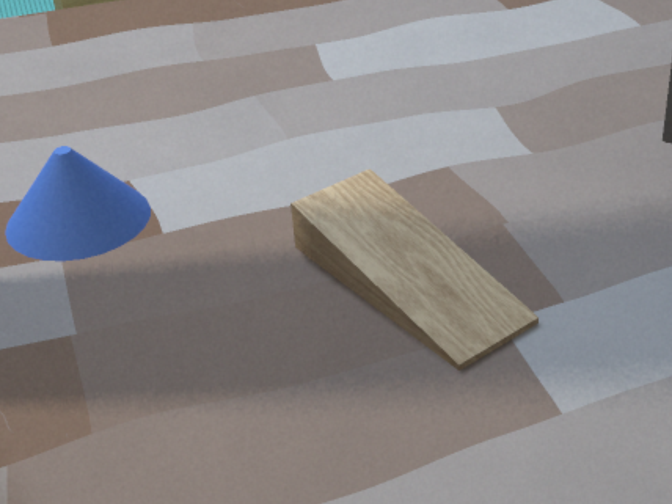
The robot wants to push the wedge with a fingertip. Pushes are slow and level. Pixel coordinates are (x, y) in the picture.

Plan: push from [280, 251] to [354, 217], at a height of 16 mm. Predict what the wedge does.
It slides, and turns clockwise by about 25° (seen from above).
